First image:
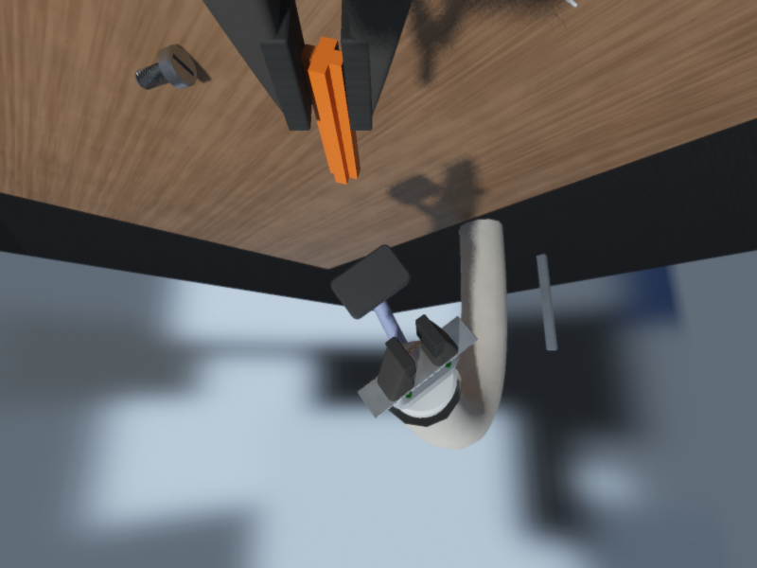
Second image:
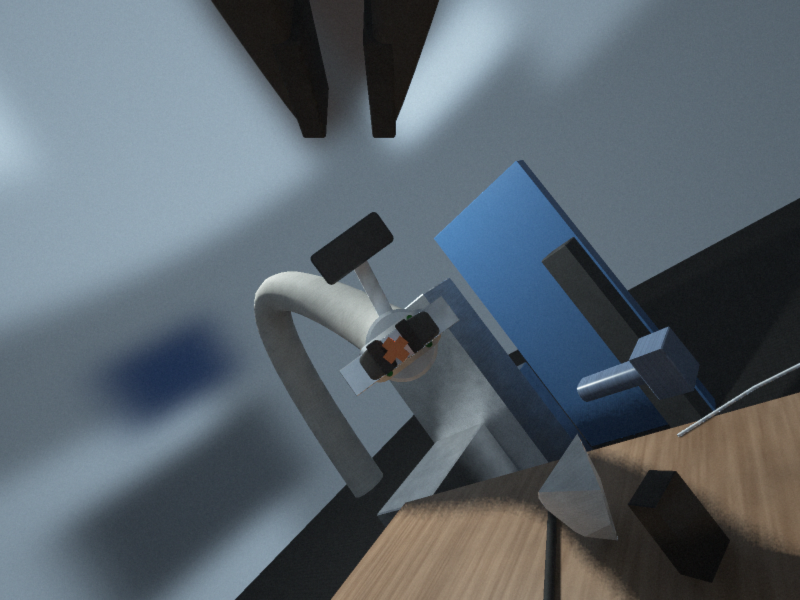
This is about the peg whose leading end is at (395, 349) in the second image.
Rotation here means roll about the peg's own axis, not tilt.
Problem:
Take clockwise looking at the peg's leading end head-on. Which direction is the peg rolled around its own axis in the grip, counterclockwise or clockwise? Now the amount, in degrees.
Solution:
counterclockwise, 15.7 degrees

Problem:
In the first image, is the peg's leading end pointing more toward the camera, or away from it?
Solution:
away

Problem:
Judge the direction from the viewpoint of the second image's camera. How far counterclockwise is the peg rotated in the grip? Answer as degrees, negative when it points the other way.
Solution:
15.7
